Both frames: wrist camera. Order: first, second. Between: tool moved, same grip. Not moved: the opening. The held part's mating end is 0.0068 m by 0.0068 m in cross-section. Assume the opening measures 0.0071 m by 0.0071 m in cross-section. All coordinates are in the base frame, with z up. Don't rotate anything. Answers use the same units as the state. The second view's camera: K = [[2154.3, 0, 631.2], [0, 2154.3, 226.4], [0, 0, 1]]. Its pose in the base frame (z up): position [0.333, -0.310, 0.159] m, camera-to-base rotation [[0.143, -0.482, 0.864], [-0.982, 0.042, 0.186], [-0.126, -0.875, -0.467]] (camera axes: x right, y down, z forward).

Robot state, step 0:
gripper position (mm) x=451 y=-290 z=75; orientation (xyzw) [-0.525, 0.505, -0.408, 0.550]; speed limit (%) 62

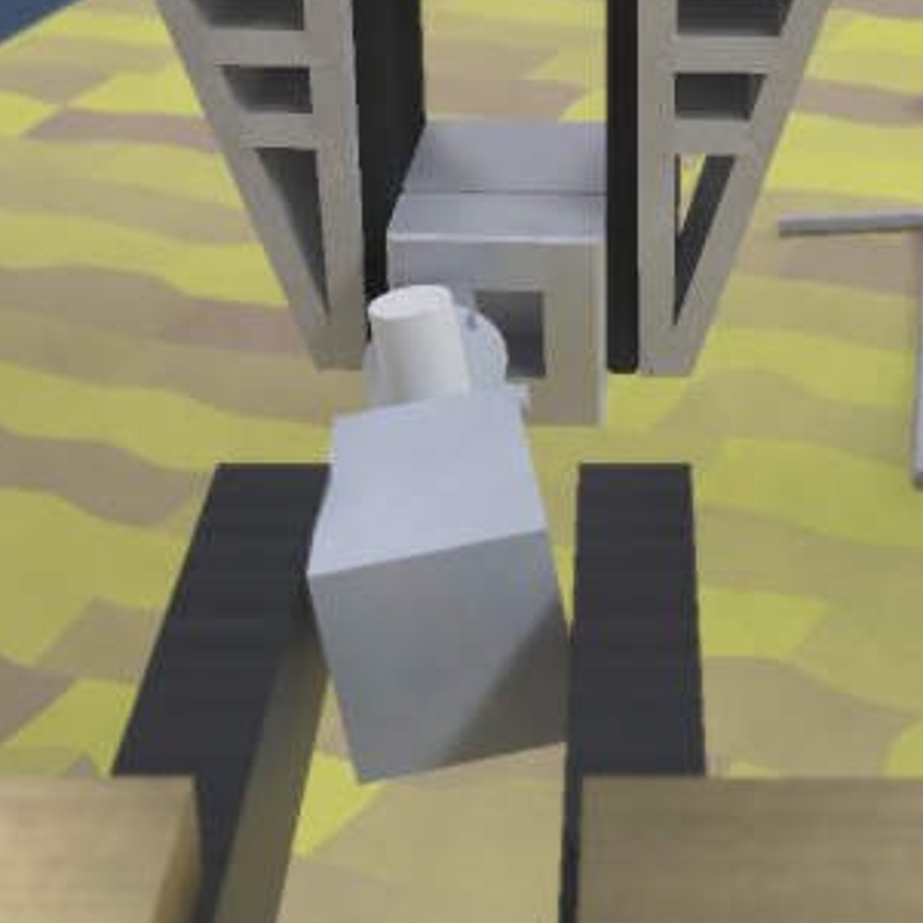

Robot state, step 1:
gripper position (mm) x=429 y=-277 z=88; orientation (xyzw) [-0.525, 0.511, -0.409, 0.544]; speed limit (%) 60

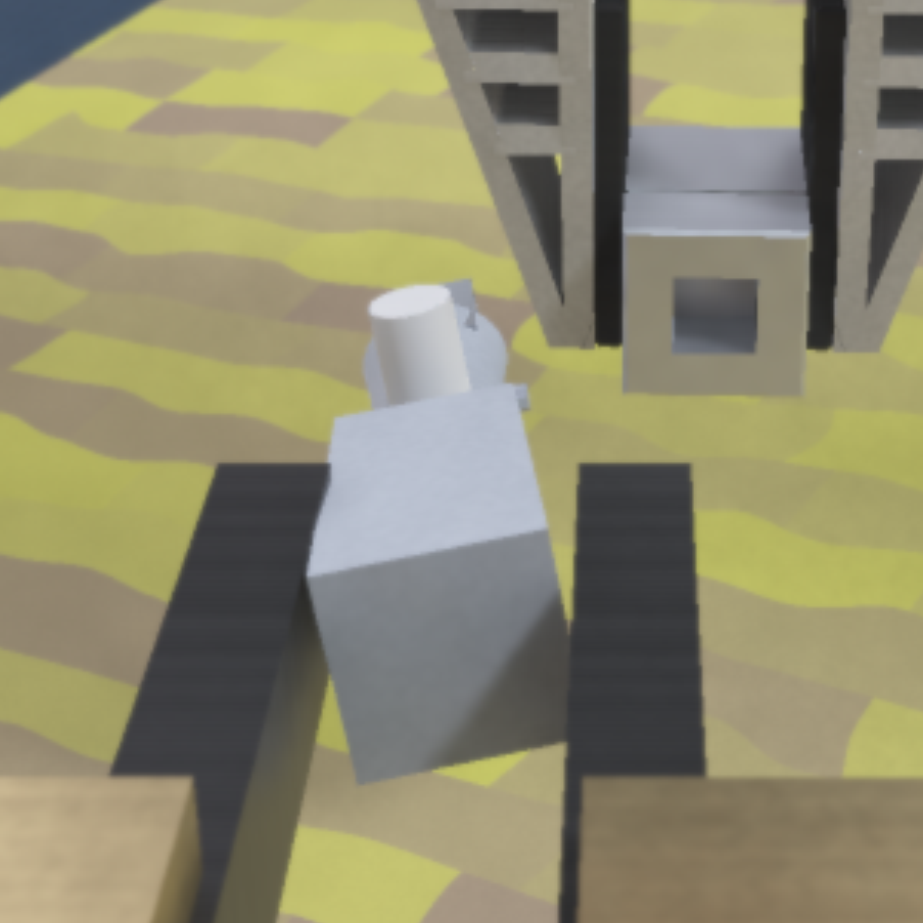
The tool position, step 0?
x=451 y=-290 z=75

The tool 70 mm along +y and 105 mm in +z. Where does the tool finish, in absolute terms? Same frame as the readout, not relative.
x=429 y=-207 z=193
